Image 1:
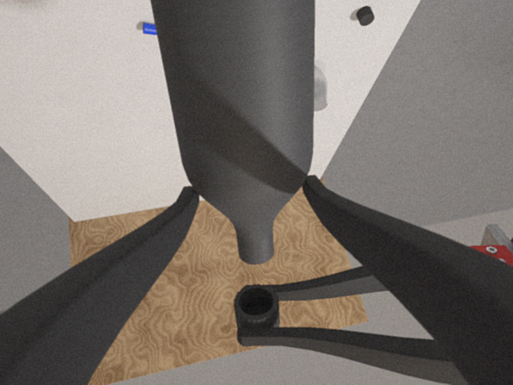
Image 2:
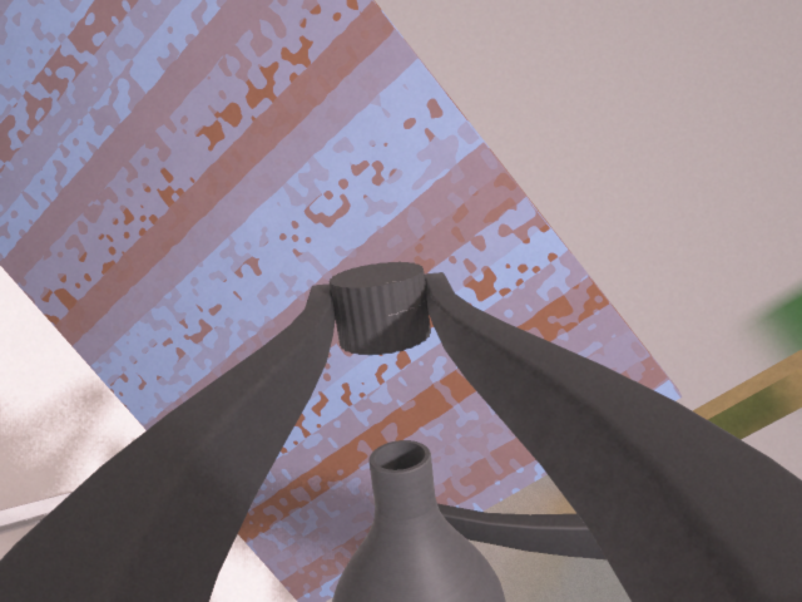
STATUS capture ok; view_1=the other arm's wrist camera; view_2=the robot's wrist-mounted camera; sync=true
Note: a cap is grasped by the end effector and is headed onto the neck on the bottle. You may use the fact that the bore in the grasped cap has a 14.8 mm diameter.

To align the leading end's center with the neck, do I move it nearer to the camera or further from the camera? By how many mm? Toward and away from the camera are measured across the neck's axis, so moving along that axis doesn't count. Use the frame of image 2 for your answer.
1.9 mm nearer
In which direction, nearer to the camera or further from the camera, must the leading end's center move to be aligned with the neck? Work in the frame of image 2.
Nearer
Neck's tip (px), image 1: (256, 252)
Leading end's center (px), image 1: (256, 301)
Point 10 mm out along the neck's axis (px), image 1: (258, 271)
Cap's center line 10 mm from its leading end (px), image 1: (257, 316)
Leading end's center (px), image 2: (385, 337)
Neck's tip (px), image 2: (399, 455)
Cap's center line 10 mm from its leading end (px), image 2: (378, 291)
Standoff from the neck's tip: 26.9 mm
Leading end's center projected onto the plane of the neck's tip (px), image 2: (398, 451)
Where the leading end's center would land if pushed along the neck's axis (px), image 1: (251, 252)
